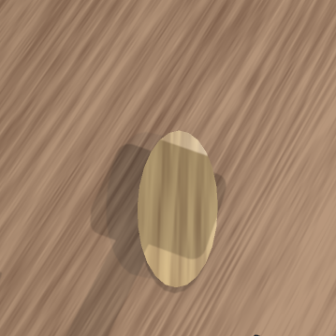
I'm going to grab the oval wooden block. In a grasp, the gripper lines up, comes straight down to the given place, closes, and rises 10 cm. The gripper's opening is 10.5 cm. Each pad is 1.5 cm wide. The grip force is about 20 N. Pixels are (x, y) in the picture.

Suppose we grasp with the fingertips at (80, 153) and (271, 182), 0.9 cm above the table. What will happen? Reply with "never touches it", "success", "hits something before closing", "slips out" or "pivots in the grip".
success
